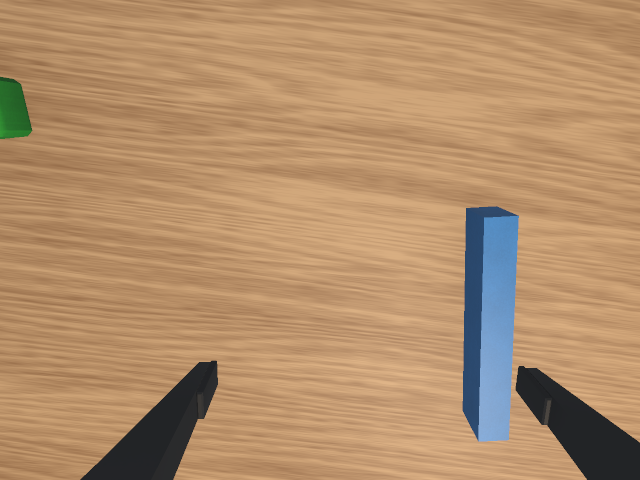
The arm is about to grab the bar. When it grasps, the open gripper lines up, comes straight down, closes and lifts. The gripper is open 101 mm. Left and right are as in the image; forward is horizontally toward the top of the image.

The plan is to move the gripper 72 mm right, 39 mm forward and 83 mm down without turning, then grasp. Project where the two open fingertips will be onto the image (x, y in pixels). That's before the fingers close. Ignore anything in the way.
(396, 213) and (599, 217)

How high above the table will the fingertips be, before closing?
17 mm

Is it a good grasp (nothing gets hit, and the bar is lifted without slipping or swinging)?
Yes

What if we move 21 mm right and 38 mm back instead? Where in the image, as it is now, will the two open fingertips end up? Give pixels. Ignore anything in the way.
(283, 467) and (565, 472)

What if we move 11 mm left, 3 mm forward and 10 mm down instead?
(191, 350) and (472, 355)

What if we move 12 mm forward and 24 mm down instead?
(229, 312) and (493, 317)

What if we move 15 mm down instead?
(226, 350) and (498, 355)
